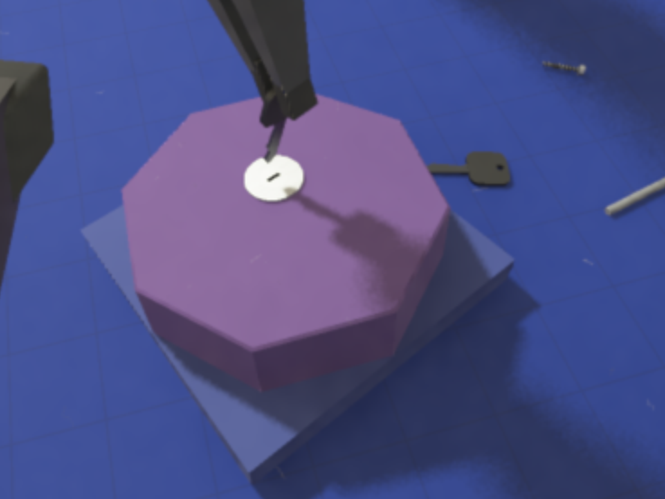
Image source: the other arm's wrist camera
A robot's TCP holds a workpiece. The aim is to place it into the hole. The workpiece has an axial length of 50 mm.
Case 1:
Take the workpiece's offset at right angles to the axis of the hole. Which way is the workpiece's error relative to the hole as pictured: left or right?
Left

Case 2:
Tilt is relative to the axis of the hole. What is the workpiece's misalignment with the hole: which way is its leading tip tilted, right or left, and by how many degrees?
Left, 14 degrees

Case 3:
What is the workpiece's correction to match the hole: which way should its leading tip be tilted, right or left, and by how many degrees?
Right, 14 degrees

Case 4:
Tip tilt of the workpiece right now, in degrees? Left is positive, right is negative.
+14°

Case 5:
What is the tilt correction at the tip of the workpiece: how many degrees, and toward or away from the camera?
8° toward the camera
